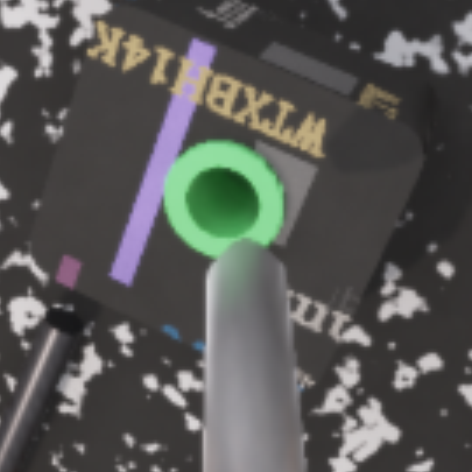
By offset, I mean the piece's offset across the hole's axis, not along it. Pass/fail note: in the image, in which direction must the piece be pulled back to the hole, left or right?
Left

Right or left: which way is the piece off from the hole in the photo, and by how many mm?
Right, 9.0 mm

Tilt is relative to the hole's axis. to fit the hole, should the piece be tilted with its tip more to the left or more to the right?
right

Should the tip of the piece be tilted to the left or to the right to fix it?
The tip should be tilted to the right.

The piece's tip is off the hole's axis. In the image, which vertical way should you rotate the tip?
Down

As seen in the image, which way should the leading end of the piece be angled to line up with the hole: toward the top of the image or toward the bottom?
bottom

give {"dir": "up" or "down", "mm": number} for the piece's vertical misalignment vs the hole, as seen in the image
{"dir": "down", "mm": 2.1}

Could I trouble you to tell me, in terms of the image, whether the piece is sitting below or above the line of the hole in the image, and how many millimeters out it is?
Below, 2.1 mm
